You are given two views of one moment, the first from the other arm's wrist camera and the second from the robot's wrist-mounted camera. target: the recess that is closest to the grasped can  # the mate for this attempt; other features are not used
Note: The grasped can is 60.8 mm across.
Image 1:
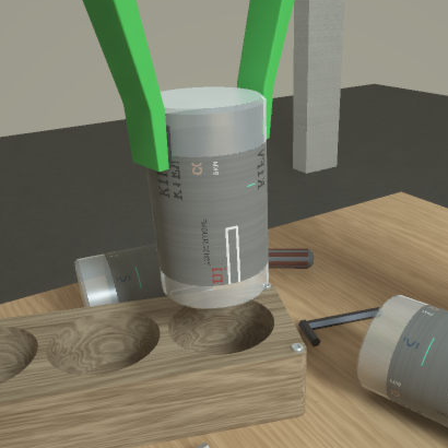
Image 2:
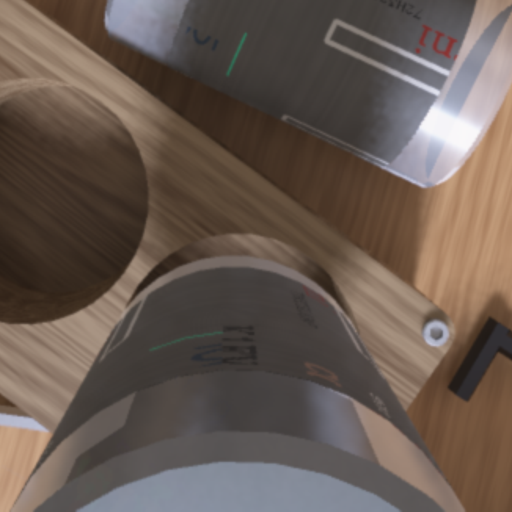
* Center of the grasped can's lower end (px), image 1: (215, 283)
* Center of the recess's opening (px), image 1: (221, 323)
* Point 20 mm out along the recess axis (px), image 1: (219, 294)
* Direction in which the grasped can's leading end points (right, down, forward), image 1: [0.02, 0.86, 0.51]
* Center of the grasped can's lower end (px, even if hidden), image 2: (233, 393)
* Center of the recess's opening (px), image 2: (238, 360)
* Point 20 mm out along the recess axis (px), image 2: (239, 386)
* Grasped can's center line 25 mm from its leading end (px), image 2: (234, 439)
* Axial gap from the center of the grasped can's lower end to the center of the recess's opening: 28 mm
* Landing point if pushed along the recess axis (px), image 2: (233, 356)
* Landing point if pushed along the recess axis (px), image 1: (219, 323)
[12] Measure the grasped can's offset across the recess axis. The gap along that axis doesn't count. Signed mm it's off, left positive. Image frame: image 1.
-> 2 mm
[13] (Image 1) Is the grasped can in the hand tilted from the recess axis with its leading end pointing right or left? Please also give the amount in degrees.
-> 0°
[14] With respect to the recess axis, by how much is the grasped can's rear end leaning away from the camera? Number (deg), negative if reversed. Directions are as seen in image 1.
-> 0
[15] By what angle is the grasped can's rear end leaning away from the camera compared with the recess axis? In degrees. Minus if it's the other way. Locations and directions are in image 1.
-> 0
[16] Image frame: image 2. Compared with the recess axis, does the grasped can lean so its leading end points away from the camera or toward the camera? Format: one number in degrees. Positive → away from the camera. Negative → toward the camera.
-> 0
